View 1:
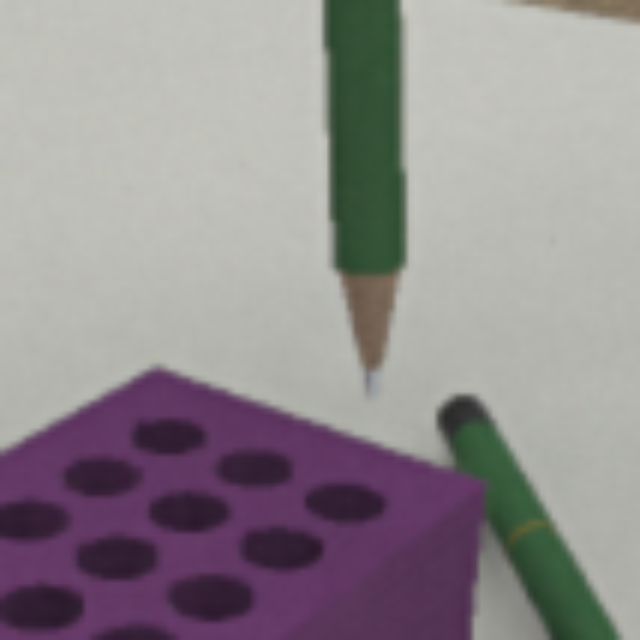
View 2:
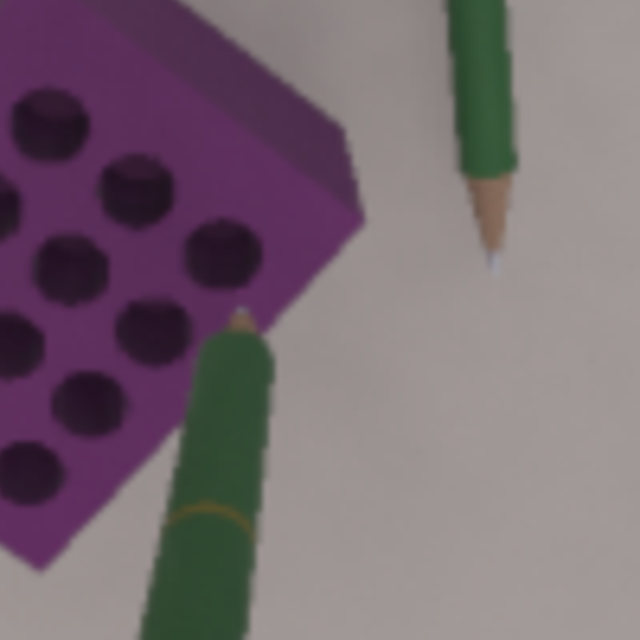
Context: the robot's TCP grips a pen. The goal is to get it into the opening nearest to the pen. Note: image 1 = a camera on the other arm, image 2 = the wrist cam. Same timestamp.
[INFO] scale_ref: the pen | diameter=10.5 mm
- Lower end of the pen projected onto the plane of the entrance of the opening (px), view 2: [241, 261]
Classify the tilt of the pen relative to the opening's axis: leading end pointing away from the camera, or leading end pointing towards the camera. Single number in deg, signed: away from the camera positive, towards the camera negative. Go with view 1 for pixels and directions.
-3.4
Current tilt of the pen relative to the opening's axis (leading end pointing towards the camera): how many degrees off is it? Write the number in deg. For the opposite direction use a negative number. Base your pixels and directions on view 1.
3.4
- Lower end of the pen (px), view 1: [373, 398]
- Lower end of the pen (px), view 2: [244, 309]
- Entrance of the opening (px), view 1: [345, 501]
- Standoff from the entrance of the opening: 17 mm
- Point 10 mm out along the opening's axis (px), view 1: [349, 441]
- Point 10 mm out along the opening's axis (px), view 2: [222, 283]
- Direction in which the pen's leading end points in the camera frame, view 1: [0.06, 0.90, 0.42]
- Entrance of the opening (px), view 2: [222, 256]
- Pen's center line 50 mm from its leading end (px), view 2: [221, 460]
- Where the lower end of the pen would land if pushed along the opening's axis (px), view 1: [366, 503]
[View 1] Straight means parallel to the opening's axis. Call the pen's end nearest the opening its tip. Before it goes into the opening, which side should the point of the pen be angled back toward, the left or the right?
It should be angled back toward the left.
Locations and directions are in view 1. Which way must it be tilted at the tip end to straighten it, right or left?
left
